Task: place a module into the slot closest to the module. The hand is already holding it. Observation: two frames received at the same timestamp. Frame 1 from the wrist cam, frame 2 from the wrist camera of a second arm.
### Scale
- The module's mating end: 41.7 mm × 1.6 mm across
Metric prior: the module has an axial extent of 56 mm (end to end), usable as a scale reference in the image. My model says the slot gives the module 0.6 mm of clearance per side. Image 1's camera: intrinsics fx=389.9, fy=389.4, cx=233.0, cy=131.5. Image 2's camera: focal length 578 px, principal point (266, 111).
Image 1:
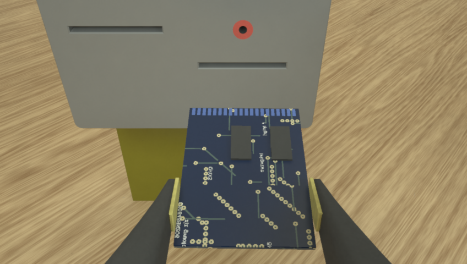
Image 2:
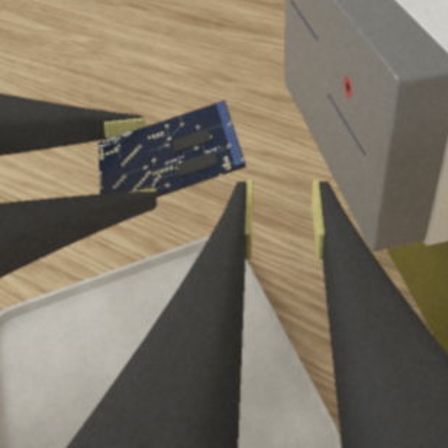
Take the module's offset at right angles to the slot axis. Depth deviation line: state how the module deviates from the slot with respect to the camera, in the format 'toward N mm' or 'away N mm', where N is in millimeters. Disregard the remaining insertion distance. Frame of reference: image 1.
toward 6.2 mm
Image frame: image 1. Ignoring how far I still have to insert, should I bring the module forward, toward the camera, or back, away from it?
I should bring it back.
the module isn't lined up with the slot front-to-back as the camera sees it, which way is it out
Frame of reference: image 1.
forward, toward the camera
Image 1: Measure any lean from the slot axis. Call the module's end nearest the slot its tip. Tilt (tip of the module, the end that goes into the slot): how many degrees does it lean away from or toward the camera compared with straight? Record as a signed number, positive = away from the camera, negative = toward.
-12°
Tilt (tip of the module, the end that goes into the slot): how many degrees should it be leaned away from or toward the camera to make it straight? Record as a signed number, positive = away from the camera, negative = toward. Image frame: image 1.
12°
